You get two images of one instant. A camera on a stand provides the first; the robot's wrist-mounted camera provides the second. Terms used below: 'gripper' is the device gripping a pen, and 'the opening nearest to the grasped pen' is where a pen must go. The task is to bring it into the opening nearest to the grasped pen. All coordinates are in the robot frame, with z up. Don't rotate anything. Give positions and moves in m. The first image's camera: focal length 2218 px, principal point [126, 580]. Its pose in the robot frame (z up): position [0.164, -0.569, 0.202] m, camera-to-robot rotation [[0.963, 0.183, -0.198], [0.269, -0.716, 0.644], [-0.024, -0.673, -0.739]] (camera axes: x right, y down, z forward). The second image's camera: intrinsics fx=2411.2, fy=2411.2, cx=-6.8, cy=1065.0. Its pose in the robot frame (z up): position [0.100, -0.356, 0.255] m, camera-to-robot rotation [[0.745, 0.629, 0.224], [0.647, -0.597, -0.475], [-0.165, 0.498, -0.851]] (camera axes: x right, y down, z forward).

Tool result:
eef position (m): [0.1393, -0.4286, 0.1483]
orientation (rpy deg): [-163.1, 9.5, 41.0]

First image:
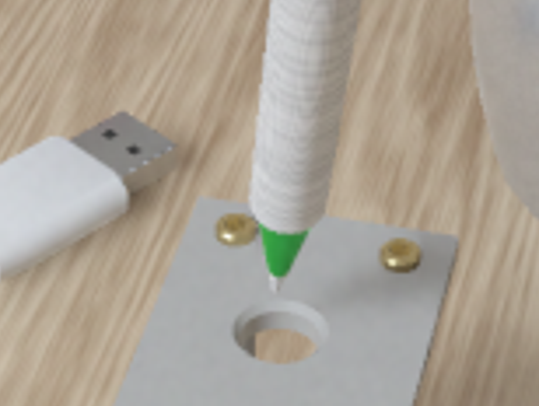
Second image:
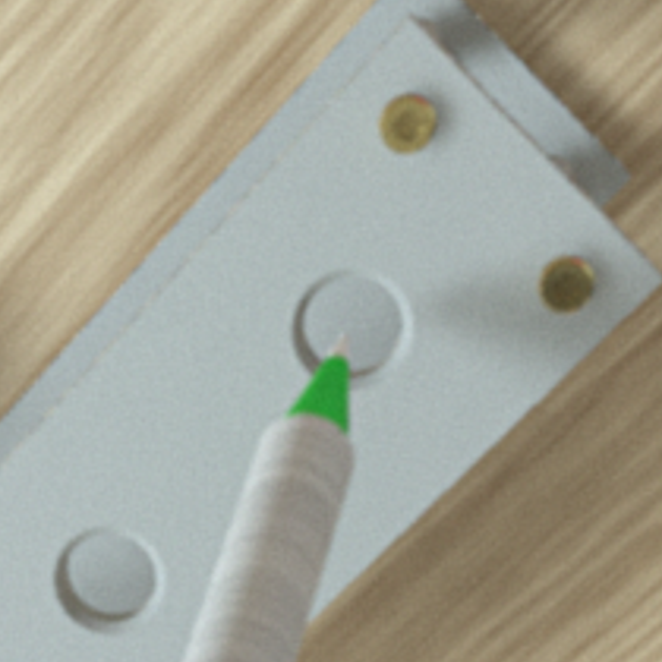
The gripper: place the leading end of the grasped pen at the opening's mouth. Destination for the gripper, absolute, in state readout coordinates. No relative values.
[0.1400, -0.4288, 0.1429]
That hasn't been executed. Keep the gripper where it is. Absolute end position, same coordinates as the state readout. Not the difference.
[0.1393, -0.4286, 0.1483]
